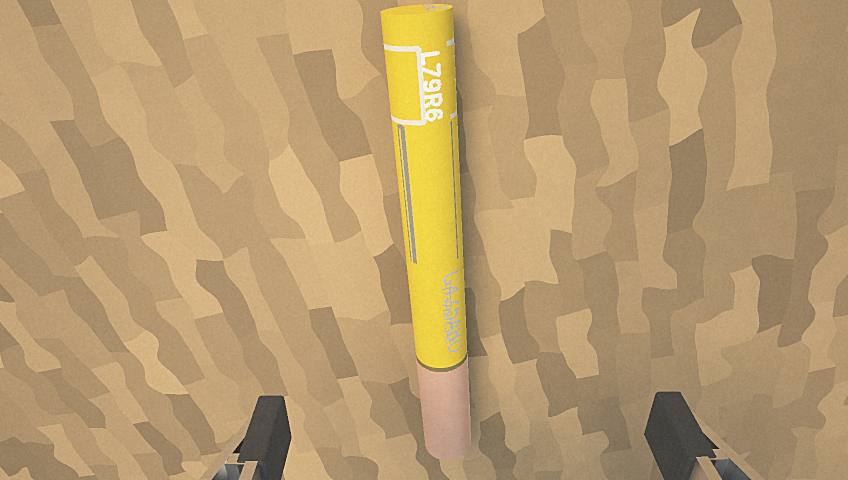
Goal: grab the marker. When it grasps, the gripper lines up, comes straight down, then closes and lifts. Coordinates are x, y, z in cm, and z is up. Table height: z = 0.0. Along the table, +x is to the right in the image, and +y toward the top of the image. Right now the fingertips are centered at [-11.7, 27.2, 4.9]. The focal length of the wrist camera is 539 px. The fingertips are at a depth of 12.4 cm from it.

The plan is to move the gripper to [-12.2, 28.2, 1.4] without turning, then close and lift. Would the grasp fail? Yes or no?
Yes

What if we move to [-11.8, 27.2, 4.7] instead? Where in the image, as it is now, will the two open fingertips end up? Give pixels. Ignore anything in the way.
[287, 409] and [642, 405]

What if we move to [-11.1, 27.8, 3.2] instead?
[322, 350] and [652, 347]

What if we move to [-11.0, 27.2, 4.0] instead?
[325, 389] and [665, 386]

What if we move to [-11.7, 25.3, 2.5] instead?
[314, 397] and [604, 394]
